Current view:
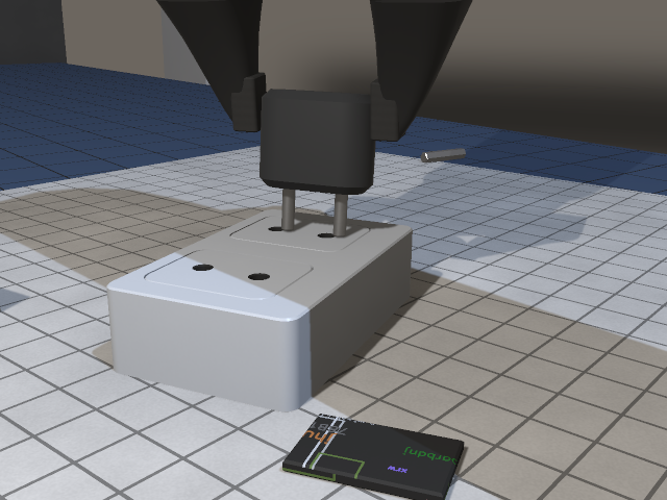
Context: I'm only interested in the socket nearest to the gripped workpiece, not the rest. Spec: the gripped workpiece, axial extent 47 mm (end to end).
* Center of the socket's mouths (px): (301, 232)
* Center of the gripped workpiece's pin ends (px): (313, 233)
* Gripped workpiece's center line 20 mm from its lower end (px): (315, 174)

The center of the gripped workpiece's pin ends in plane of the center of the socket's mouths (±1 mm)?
Yes
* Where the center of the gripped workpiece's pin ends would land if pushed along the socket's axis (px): (313, 234)

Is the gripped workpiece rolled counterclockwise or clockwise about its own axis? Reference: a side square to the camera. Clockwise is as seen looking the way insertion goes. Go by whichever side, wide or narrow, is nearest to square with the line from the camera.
Clockwise

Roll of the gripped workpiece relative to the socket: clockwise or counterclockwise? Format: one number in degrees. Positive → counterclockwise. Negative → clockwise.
4

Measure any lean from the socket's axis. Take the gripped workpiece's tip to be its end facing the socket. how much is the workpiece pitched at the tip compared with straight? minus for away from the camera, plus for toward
+5°

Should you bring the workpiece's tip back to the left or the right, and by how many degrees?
The right, 3°

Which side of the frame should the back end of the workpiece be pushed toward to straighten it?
Left
